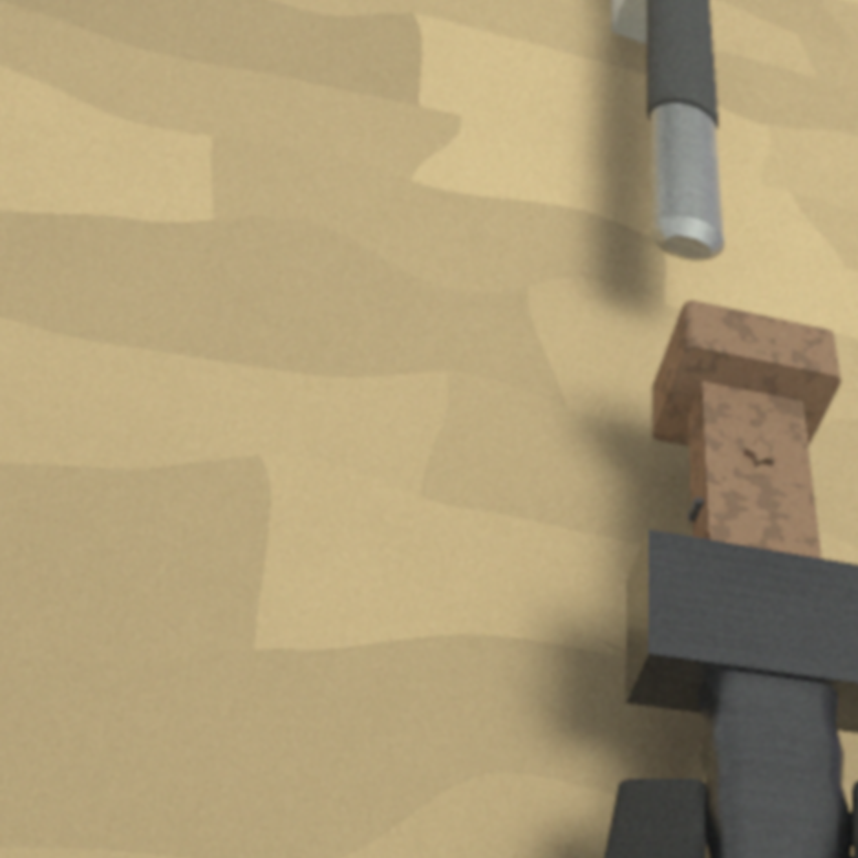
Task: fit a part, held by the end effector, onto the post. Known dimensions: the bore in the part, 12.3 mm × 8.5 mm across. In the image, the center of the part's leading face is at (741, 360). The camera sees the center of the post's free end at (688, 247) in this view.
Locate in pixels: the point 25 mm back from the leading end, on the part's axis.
(752, 493)
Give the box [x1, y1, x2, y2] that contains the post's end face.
[664, 235, 712, 259]
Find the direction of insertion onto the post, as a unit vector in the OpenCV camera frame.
[-0.07, -0.69, 0.72]
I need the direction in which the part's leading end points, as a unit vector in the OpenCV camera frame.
[-0.07, -0.69, 0.72]
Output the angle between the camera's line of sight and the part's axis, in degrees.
43
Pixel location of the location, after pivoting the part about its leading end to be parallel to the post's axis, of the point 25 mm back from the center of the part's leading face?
(752, 493)
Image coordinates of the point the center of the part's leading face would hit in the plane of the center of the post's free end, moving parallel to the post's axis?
(733, 256)
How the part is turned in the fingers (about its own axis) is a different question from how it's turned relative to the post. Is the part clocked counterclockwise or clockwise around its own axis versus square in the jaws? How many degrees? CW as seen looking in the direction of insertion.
19° clockwise
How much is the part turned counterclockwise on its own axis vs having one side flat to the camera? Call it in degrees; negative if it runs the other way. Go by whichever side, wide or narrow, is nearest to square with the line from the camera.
-21
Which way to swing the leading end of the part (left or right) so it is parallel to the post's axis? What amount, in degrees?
0°
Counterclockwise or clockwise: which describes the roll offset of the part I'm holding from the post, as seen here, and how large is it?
Counterclockwise, 6°.
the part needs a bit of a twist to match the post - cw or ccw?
cw
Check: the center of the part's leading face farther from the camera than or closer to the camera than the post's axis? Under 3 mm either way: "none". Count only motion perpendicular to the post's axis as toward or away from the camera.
none
